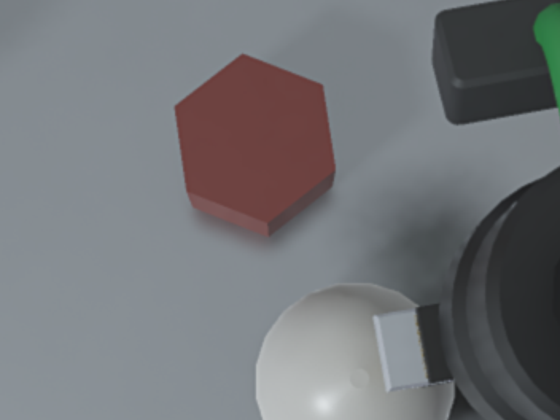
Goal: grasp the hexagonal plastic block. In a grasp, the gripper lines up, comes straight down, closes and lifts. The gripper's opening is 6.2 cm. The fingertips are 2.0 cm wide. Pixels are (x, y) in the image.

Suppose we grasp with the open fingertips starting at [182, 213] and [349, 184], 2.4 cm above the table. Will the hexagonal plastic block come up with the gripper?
Yes
